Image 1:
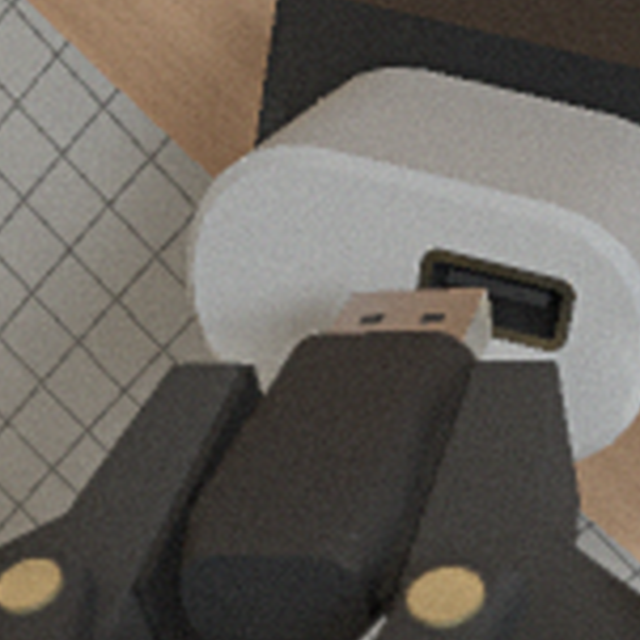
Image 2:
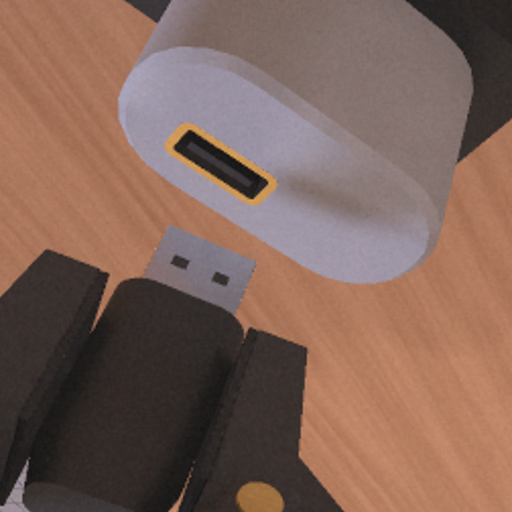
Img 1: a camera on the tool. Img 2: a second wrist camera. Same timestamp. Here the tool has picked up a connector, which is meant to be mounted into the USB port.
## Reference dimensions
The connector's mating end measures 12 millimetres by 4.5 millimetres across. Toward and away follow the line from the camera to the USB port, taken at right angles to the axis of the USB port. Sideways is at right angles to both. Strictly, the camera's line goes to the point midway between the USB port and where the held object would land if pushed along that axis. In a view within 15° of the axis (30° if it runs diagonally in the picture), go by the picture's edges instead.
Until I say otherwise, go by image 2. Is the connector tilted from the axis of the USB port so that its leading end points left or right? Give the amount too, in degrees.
right, 2°
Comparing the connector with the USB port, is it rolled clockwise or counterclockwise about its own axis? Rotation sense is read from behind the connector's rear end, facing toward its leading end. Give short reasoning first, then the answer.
Across its leading end, its midline runs from (164,234) to (253,271)
Matched to the USB port, that would run from (169,227) to (248,278)
So it's rolled about 16° counterclockwise
Answer: counterclockwise
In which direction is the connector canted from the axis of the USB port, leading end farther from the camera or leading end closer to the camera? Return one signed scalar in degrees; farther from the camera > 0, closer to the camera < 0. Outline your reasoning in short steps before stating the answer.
If it were straight, the connector would be seen about 51° from end-on
It's seen about 45° from end-on
Its rear end leans 51 - 45 = 6° closer to the camera, so its leading end points farther from the camera
Answer: 6
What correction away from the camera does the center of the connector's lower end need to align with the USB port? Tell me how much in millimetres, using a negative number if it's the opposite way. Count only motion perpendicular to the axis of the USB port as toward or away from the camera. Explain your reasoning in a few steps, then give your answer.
Image 2: leading end at (209,253), USB port at (221,165)
Image 1: leading end at (422,313), USB port at (493,300)
Let g be the gap along the axis, d the offset away from image 2's camera, and s the offset to the right in image 2
s ≈ 3.0 mm
In image 2 it looks 11.1 mm out along the axis: 0.72 g + 0.69 d - 0.01 s = 11.1
In image 1 it looks 4.4 mm out along the axis: 0.42 g - 0.73 d + 0.54 s = 4.4
Solving: g = 12.3 mm, d = 3.3 mm
Answer: -3.3
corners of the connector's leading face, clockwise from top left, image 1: (351,290), (487,286), (493,335), (359,338)
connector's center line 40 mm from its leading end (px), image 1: (282,585)
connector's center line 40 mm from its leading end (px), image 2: (94,499)
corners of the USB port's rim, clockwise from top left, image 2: (189,128), (270,181), (251,200), (171,148)
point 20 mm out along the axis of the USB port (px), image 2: (174,272)
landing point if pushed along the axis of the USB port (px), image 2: (236,190)
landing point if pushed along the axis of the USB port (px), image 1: (459,265)
